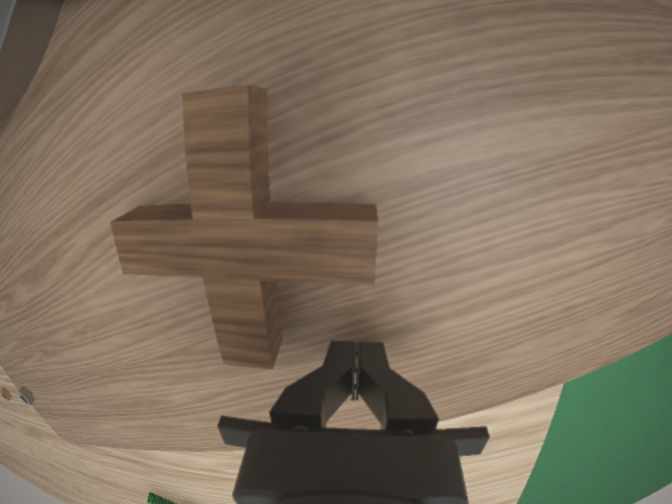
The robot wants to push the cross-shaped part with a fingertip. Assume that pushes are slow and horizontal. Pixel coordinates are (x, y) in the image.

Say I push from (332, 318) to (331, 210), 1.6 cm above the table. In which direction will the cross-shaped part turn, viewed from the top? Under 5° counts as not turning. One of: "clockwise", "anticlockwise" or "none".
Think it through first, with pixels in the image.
In the image, it goes mostly up.
The center of mass is at (236, 239). Projected to the push's height, it's at (231, 244).
The push's line passes right of the center of mass.
Pushing up, right of the center of mass, turns it counterclockwise.
Answer: anticlockwise
